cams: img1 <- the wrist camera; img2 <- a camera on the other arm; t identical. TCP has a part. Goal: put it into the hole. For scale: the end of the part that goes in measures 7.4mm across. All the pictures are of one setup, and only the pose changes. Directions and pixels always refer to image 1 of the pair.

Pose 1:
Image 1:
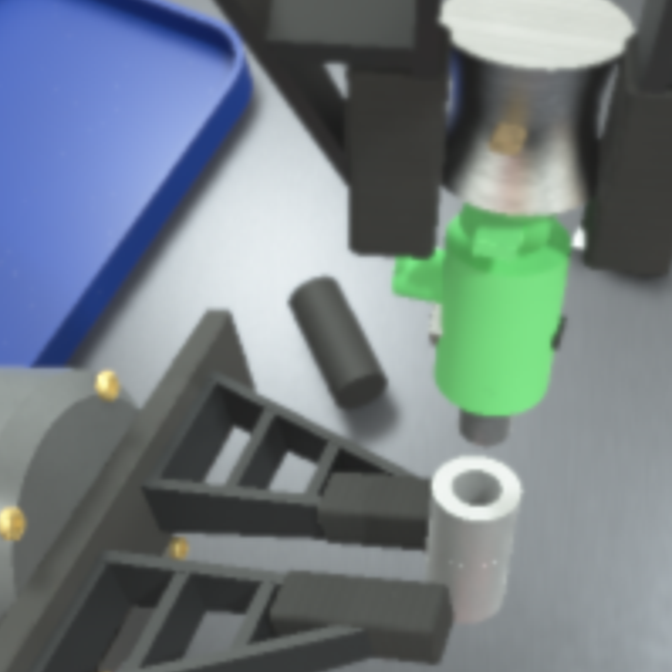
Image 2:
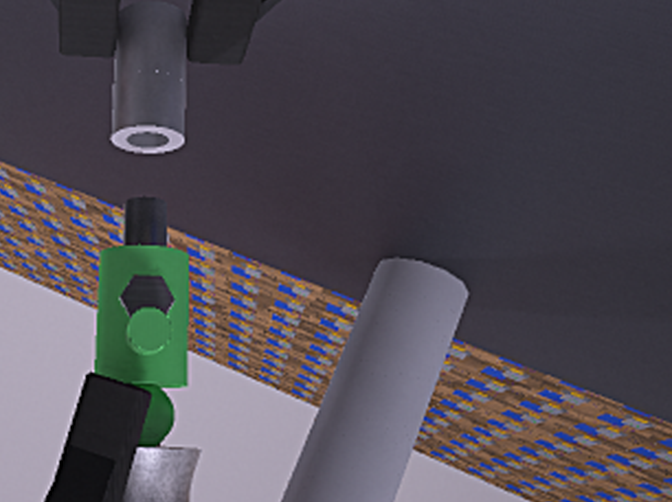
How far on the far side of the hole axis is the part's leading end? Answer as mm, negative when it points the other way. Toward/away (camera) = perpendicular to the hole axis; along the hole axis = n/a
0
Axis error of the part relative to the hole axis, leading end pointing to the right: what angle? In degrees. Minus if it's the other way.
0
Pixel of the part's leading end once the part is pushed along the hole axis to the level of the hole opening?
(476, 487)

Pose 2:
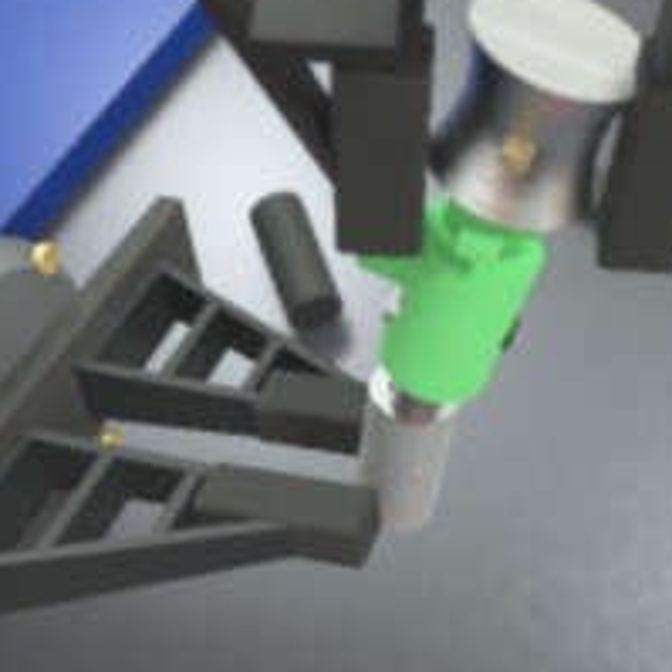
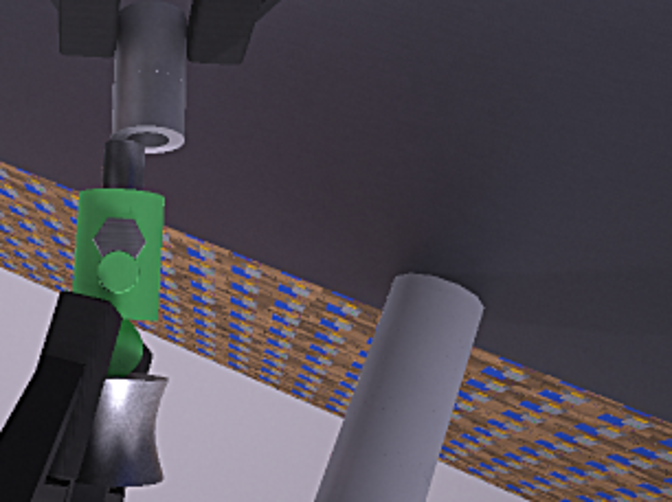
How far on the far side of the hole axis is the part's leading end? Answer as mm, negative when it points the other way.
-4
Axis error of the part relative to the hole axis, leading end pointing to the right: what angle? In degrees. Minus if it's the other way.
-8
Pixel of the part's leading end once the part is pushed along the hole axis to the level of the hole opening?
(413, 409)

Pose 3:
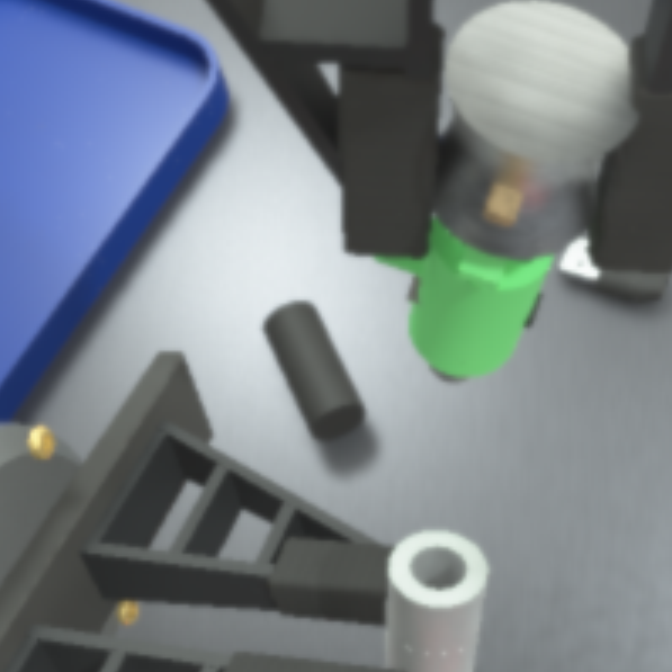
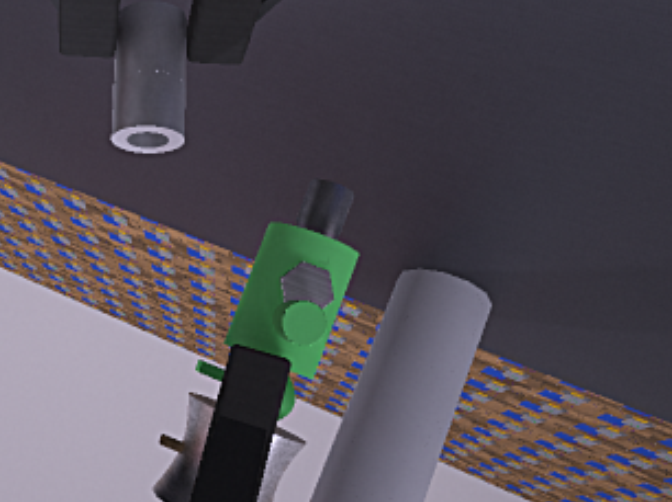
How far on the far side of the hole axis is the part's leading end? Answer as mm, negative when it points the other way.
31
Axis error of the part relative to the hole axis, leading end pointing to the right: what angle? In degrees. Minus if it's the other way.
-7
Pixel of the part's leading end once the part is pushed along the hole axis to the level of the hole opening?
(447, 409)

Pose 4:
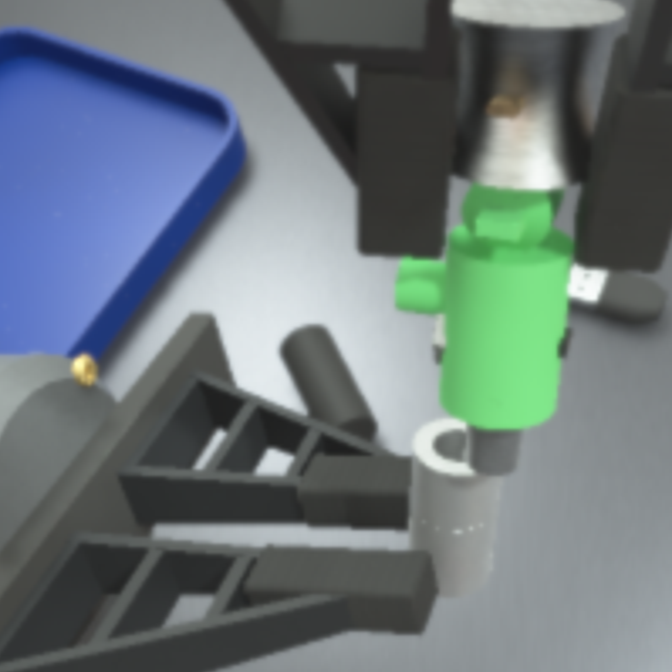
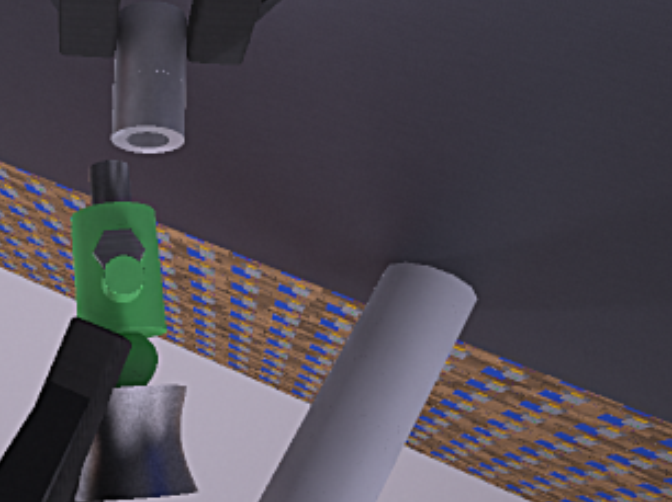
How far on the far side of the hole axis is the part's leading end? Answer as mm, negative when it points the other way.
-7
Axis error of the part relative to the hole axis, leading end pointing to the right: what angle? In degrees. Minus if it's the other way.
1
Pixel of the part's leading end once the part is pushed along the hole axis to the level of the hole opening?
(489, 481)

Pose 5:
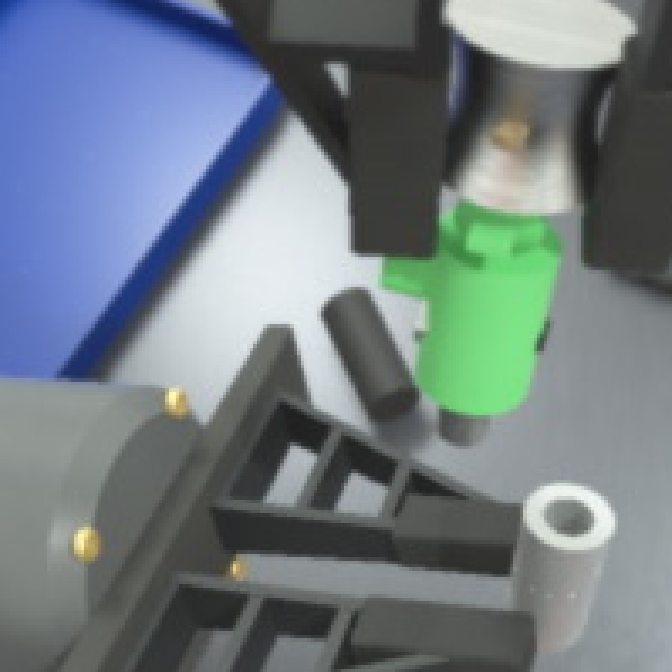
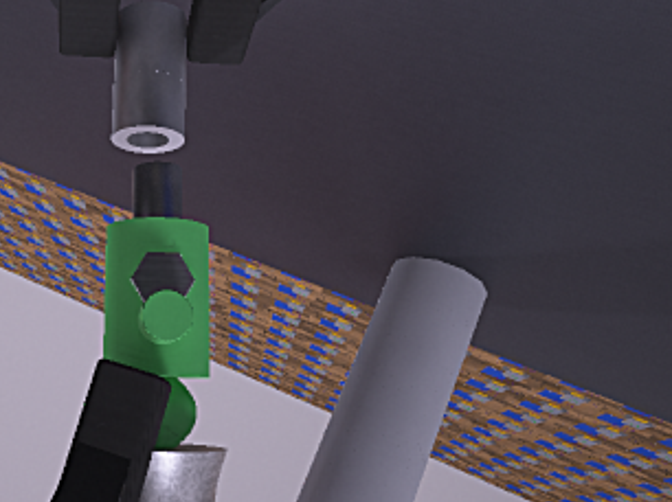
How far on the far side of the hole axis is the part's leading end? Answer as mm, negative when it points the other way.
2
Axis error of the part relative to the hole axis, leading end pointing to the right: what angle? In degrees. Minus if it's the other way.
-3
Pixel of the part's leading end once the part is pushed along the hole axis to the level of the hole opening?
(453, 487)

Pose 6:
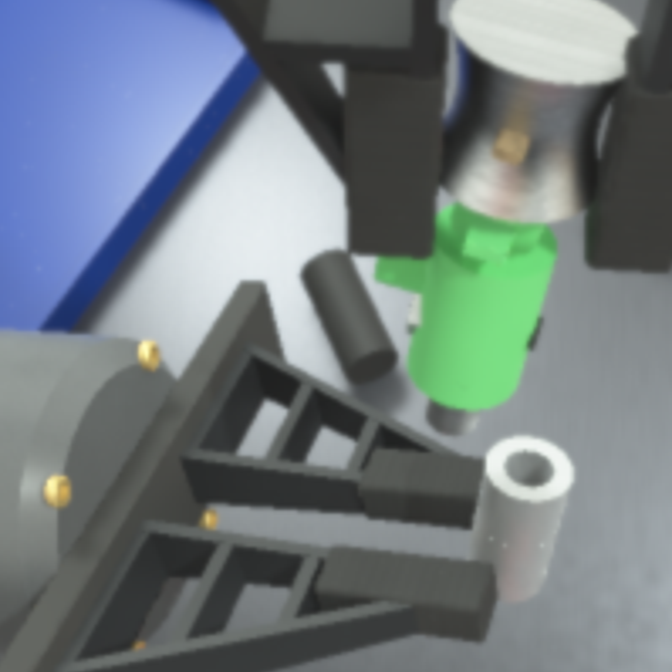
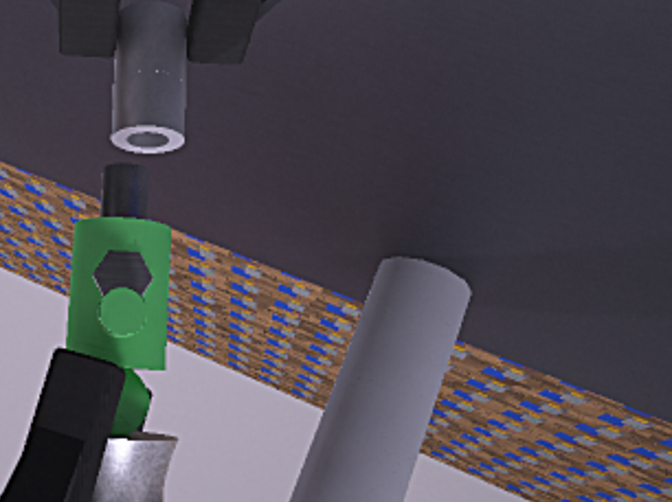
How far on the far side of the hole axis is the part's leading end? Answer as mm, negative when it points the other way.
-3
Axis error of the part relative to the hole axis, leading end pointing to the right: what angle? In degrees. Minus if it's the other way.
-4
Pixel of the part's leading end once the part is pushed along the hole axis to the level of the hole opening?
(442, 467)
